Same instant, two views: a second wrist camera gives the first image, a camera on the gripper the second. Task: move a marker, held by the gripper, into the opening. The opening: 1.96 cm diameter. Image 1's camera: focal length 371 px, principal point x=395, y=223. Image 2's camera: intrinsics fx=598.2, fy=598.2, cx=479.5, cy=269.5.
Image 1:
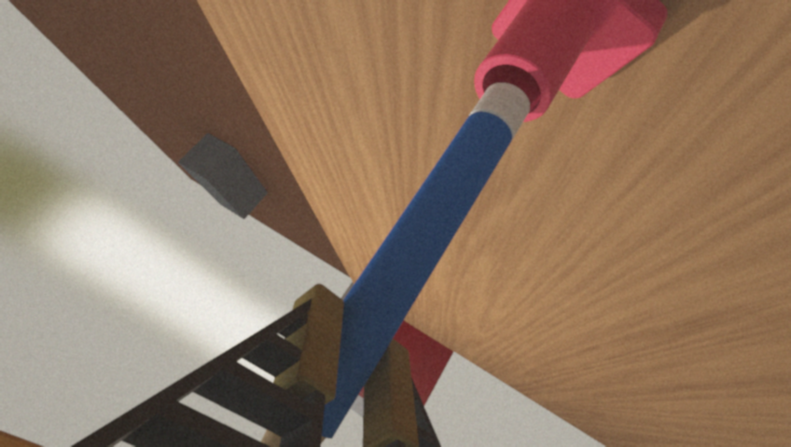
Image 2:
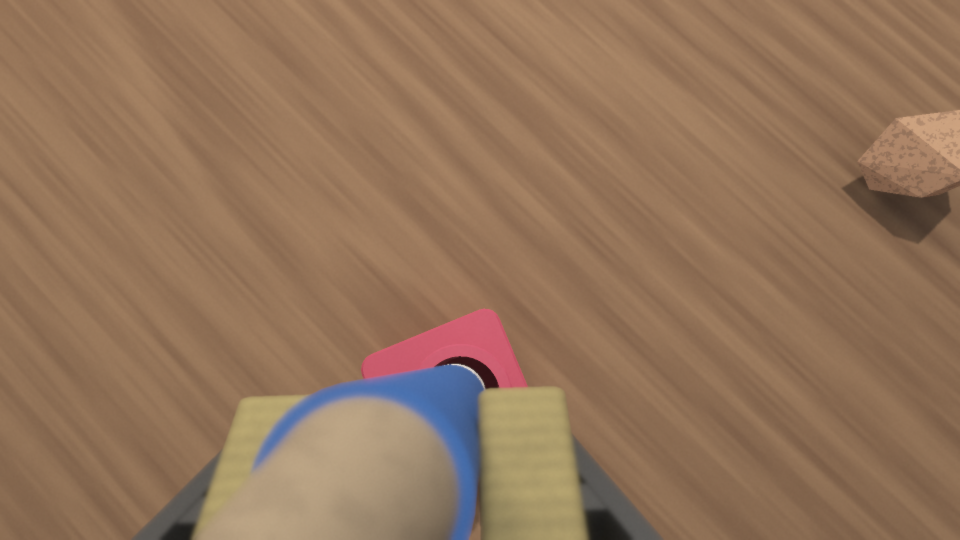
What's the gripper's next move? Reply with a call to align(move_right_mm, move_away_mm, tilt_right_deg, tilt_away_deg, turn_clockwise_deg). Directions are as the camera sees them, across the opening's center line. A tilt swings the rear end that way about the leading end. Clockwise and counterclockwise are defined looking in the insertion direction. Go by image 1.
align(-0.9, -1.0, 0, 0, 0)
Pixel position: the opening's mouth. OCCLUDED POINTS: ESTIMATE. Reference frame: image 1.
x=510, y=91
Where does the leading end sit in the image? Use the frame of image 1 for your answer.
x=507, y=100
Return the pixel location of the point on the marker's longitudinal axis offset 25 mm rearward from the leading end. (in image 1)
x=471, y=157
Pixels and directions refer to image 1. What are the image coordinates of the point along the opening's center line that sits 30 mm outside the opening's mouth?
x=466, y=158
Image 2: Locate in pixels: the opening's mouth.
x=460, y=396
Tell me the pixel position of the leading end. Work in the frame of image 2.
x=454, y=395
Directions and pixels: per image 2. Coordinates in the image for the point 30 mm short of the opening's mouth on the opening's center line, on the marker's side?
x=454, y=405
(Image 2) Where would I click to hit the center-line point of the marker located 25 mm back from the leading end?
x=447, y=403
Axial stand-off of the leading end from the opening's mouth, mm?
2.9 mm
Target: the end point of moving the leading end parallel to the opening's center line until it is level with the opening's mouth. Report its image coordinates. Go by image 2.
x=455, y=395
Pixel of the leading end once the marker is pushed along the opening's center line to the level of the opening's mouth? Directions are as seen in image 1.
x=511, y=94
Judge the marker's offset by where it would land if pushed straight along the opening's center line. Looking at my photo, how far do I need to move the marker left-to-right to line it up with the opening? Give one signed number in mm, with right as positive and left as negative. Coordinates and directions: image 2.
+1.3 mm
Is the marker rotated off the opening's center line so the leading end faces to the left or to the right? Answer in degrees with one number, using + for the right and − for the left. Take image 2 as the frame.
0
